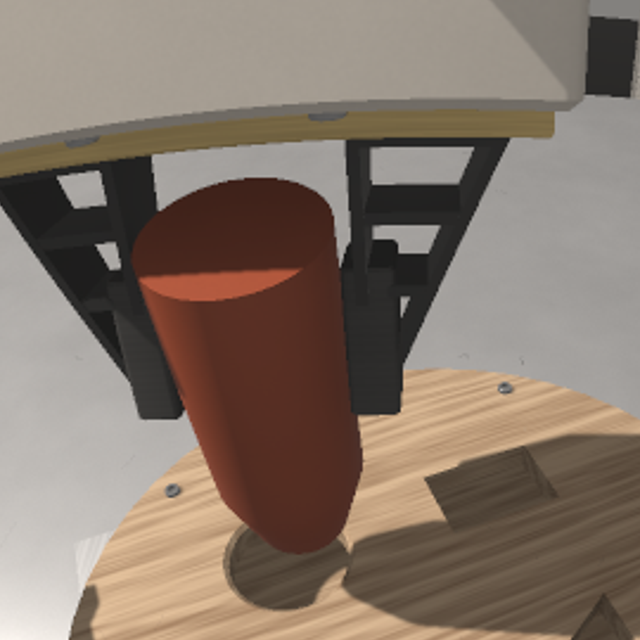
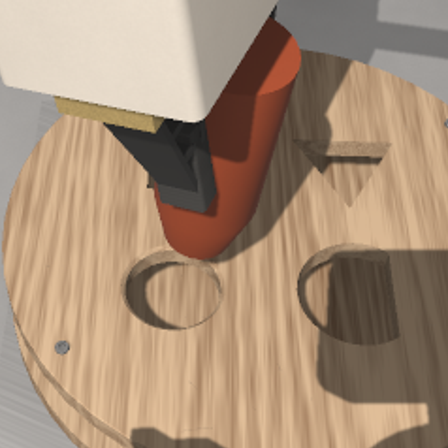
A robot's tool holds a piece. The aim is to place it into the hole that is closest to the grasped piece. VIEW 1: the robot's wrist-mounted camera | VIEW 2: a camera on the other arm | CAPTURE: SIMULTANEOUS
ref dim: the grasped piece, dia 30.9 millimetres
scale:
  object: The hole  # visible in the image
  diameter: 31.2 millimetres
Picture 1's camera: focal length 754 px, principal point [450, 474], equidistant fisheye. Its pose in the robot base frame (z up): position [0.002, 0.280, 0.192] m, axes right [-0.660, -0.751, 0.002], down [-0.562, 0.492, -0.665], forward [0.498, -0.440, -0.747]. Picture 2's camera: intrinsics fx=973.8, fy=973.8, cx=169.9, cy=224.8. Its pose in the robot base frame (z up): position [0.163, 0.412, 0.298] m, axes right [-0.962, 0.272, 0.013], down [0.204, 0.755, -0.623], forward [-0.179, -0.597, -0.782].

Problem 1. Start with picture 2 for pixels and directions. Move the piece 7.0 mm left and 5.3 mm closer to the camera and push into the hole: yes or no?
No. Swing the piece's tail end 6° left, pivoting on its tip. Then make that move, and guide it straight in.
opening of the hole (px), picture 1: [287, 555]
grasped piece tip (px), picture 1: [301, 513]
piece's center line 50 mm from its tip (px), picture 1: [260, 355]
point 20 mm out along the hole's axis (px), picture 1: [273, 504]
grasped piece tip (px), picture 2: [197, 231]
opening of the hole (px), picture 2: [173, 286]
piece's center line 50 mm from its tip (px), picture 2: [222, 121]
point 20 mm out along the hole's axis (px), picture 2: [174, 248]
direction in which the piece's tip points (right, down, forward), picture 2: [-0.11, 0.59, 0.80]
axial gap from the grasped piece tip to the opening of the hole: 22.4 mm
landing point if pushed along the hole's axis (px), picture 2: [195, 273]
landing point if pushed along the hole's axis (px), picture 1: [315, 570]
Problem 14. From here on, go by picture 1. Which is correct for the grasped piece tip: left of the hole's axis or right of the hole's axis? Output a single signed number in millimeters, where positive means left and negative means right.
-5.8
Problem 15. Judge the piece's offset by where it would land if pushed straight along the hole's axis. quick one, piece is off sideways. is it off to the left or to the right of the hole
to the right
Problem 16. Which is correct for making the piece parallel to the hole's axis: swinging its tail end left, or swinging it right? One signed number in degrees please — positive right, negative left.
1
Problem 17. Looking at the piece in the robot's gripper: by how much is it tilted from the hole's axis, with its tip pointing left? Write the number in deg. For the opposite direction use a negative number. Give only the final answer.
-1
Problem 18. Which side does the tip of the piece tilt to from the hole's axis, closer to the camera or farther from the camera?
farther
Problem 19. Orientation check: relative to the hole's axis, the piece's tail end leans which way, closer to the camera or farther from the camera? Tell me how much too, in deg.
closer, 6°
